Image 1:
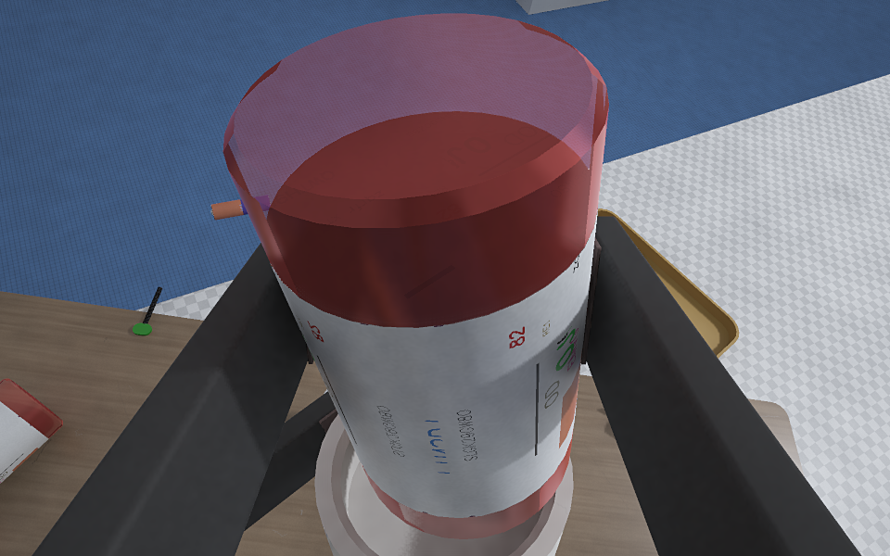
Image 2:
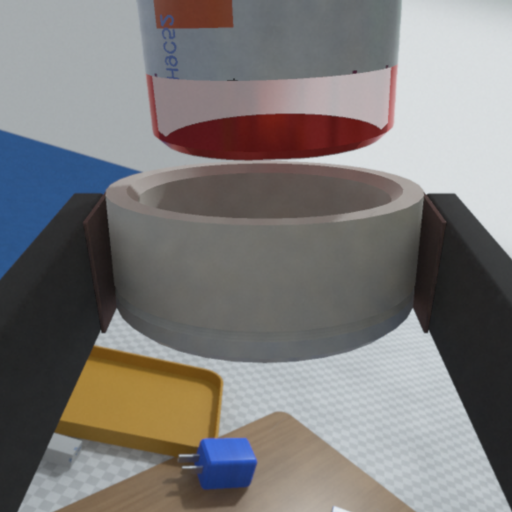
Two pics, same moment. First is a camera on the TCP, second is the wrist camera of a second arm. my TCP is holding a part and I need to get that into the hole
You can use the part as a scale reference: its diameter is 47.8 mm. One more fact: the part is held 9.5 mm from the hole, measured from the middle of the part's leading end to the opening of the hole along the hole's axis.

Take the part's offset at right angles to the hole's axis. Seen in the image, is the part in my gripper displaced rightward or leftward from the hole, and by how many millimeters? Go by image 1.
Rightward, 5.0 mm

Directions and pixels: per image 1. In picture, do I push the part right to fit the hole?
No

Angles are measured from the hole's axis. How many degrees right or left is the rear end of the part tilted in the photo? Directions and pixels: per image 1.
6° left.

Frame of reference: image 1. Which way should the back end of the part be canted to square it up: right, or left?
It should be canted right.

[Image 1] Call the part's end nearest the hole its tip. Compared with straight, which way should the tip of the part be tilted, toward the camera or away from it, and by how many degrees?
Toward the camera, 2°

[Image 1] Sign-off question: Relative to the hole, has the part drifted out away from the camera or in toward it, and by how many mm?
Out away from the camera, 2.1 mm
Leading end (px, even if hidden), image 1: (465, 435)
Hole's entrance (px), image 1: (444, 463)
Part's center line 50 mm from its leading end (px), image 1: (442, 291)
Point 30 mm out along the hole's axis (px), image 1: (443, 391)
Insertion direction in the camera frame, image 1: [0.00, 0.72, 0.70]
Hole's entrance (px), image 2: (264, 184)
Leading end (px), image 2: (273, 133)
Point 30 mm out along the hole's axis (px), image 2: (264, 21)
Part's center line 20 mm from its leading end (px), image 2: (269, 25)
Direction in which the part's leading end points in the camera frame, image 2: [0.04, 0.90, 0.43]
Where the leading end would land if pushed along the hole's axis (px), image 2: (272, 179)
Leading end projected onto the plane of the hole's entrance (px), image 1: (464, 456)

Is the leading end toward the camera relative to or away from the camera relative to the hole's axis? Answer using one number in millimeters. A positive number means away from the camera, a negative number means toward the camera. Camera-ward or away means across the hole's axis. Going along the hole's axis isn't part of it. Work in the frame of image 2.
5.1
